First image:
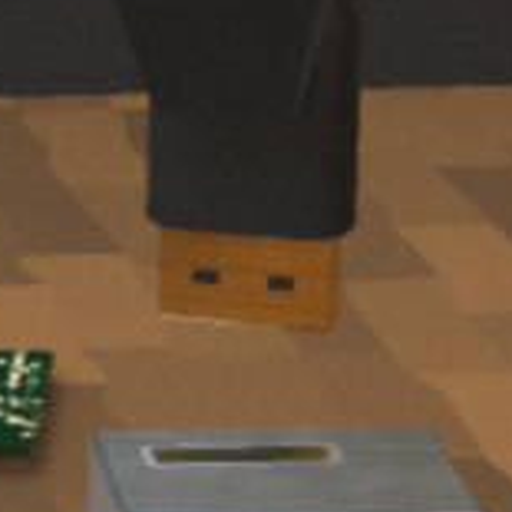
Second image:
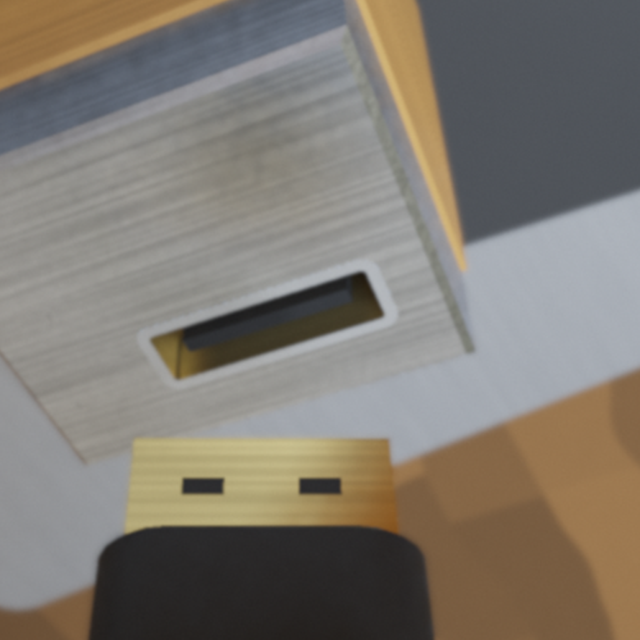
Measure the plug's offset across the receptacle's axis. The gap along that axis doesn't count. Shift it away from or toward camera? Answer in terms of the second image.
Away
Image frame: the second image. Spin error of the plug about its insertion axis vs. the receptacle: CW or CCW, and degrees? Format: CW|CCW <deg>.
CW 23
